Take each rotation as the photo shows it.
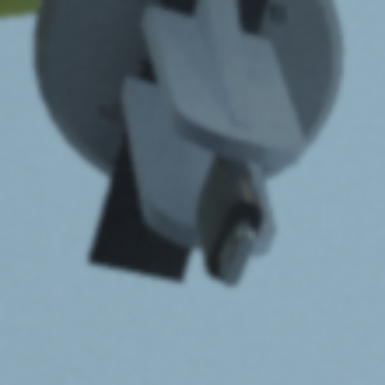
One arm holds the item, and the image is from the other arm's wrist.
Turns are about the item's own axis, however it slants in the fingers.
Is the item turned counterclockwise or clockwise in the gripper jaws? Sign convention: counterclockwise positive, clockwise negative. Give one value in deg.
-5
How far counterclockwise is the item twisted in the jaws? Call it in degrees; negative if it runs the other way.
-5
